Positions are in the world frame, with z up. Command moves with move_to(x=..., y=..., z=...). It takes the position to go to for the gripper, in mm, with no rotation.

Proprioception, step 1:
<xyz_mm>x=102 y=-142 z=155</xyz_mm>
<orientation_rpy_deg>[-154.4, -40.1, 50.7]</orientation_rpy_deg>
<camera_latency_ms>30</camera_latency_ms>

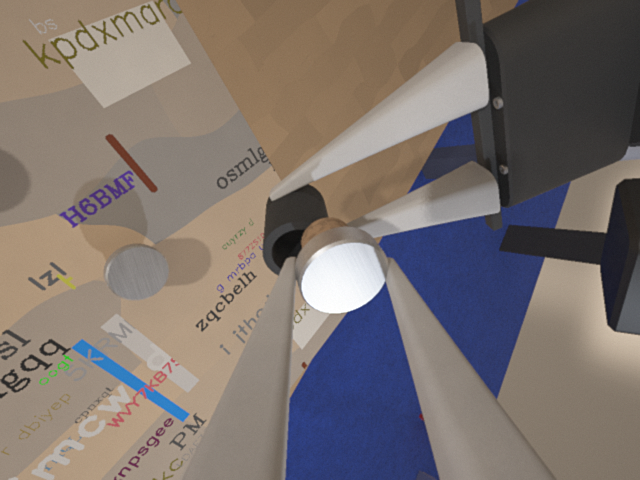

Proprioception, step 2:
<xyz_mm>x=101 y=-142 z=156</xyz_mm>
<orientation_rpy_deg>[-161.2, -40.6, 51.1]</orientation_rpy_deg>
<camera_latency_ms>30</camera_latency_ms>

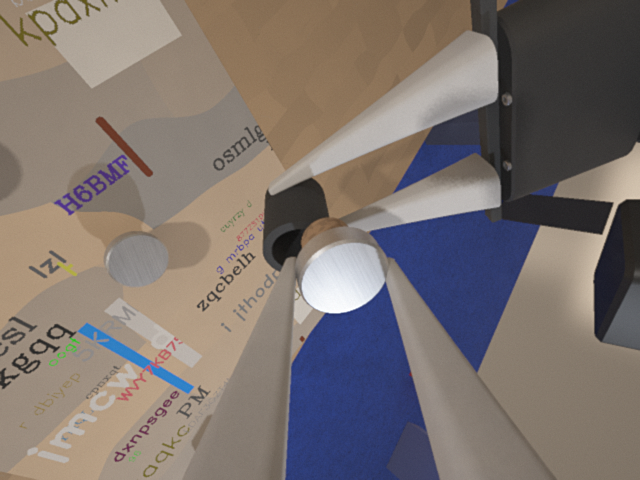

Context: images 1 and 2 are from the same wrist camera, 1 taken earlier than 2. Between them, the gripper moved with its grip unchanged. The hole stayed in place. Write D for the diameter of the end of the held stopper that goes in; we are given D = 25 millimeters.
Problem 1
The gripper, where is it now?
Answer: x=101 y=-142 z=156
